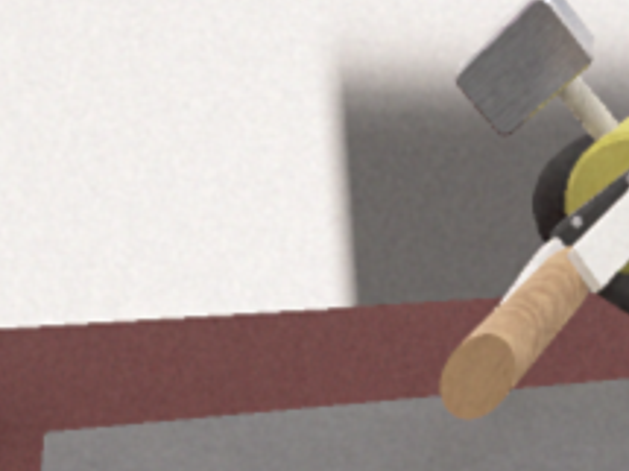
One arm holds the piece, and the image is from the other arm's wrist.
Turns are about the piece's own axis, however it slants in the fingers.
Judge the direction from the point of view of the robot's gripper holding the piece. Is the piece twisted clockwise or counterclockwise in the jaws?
Clockwise
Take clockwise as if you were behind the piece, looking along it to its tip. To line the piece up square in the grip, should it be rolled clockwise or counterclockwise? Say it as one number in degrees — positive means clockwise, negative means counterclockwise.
-16.3
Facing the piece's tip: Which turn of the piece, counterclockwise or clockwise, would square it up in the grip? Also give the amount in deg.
Clockwise, 16.3°
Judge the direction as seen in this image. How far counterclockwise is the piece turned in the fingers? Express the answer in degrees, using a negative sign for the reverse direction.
16.3
